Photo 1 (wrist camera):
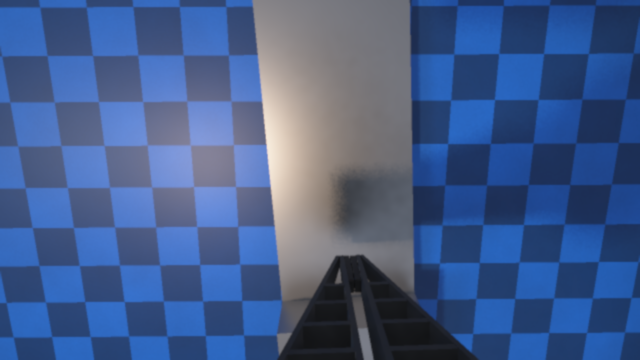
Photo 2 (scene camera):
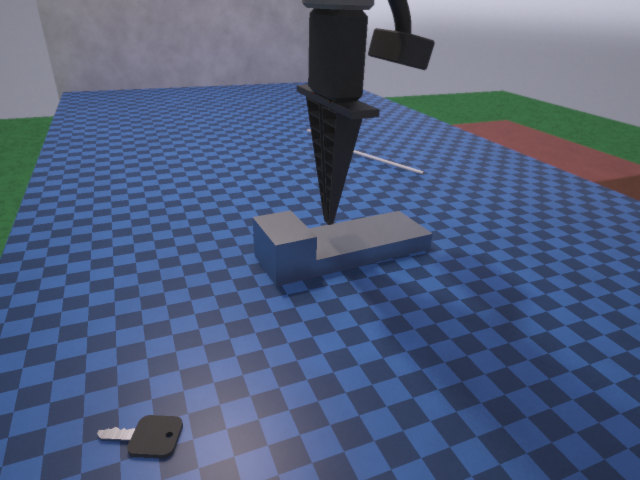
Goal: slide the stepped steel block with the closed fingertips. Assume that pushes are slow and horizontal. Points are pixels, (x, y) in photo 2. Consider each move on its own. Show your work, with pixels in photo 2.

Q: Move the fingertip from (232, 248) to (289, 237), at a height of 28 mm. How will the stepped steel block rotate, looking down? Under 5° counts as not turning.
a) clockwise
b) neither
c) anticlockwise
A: Center of mass: (331, 243)
Looking along the push, its line passes 1 mm left of the center of mass.
That leaves almost no lever to turn it.
Answer: b

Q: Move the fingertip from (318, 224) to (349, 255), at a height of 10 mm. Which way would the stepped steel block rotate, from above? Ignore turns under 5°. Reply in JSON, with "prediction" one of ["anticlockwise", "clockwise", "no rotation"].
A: Center of mass: (331, 243)
Looking along the push, its line passes 8 mm left of the center of mass.
Pushing on the left turns it clockwise.
Answer: {"prediction": "clockwise"}

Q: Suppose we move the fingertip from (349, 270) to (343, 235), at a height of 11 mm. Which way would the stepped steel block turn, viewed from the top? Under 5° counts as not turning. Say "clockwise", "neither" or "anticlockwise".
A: Center of mass: (331, 243)
Looking along the push, its line passes 13 mm right of the center of mass.
Pushing on the right turns it counterclockwise.
Answer: anticlockwise

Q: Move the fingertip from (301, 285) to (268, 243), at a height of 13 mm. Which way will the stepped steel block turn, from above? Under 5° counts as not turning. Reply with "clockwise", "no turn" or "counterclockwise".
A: Center of mass: (331, 243)
Looking along the push, its line passes 55 mm left of the center of mass.
Pushing on the left turns it clockwise.
Answer: clockwise

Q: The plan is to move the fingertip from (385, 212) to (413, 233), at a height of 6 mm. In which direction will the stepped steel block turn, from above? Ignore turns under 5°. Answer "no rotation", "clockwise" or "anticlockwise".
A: Center of mass: (331, 243)
Looking along the push, its line passes 95 mm left of the center of mass.
Pushing on the left turns it clockwise.
Answer: clockwise

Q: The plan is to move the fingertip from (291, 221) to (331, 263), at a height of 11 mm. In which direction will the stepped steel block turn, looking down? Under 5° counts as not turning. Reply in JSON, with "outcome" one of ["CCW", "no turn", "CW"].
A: Center of mass: (331, 243)
Looking along the push, its line passes 16 mm right of the center of mass.
Pushing on the right turns it counterclockwise.
Answer: {"outcome": "CCW"}

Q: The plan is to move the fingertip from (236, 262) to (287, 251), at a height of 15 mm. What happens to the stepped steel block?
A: Center of mass: (331, 243)
The line of the push goes through the center of mass.
That leaves almost no lever to turn it.
Answer: It slides along with almost no turn.

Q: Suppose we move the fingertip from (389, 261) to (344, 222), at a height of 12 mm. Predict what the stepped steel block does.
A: Center of mass: (331, 243)
Looking along the push, its line passes 34 mm right of the center of mass.
Pushing on the right turns it counterclockwise.
Answer: It slides, and turns counterclockwise by about 45° (seen from above).
